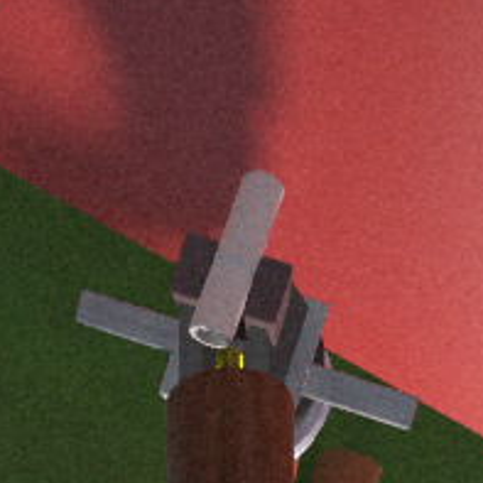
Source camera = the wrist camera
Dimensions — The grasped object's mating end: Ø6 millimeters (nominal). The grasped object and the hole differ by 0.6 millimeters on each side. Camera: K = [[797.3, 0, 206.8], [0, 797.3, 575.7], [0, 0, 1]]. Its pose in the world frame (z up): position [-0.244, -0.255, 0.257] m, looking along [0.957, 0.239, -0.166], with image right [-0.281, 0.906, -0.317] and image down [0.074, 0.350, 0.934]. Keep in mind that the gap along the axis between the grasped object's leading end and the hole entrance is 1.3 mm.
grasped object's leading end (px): (228, 355)
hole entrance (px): (209, 337)
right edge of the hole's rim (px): (224, 343)
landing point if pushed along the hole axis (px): (230, 349)
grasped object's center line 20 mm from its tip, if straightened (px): (199, 438)
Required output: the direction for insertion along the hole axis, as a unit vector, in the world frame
[-0.06, -0.01, -1.00]
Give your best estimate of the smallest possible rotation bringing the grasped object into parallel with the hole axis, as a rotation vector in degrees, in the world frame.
[13, 22, -1]
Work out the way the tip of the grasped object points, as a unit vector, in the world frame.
[0.32, -0.22, -0.92]
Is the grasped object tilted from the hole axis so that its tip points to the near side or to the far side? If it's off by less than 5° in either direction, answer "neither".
far side
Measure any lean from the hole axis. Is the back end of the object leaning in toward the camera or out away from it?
toward
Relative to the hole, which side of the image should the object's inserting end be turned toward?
Right
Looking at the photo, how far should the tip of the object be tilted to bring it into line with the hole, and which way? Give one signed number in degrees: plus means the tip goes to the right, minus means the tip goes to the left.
15.7°
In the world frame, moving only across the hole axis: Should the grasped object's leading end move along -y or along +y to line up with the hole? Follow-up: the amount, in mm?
-y, 5.5 mm
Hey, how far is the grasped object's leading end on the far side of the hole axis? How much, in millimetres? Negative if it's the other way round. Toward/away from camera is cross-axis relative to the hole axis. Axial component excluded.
2.2
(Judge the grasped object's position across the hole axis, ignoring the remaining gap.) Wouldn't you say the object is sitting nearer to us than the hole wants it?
No
